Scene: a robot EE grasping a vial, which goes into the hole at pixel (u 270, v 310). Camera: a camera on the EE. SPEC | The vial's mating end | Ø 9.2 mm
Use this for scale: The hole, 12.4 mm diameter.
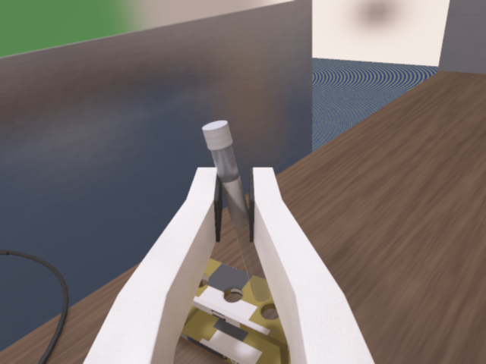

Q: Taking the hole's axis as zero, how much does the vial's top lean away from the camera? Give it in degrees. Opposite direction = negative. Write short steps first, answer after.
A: Lower end at (262, 296)
50 mm back along its center line: (241, 220)
If it were straight, that would be at (255, 222)
The difference has a component of 3.8 px away from the camera
At about 1.23 px/mm, that's 3.8 / 1.23 = 3.1 mm
Its top leans asin(3.1 / 50) = 4° that way, so its lower end points towards the camera
So: +4
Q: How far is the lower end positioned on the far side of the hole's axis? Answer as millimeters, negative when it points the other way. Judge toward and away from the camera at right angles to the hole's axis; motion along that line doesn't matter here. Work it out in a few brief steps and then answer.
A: Lower end at (262, 296), hole at (270, 310)
Gap along the axis ≈ 22.5 mm
Pushed straight in, it lands at (265, 323)
Its miss has a component of 12.7 px towards the camera
Scale that way ≈ 1.4 px/mm
Offset = 12.7 / 1.4 = 9.1 mm
So: -9.1
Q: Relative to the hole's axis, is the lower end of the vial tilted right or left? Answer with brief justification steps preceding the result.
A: Lower end at (262, 296)
50 mm back along its center line: (241, 220)
If it were straight, that would be at (255, 222)
The difference has a component of 13.7 px left
At about 2.08 px/mm, that's 13.7 / 2.08 = 6.6 mm
Its top leans asin(6.6 / 50) = 8° that way, so its lower end points right
So: right
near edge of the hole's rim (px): (271, 318)
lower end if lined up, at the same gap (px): (268, 283)
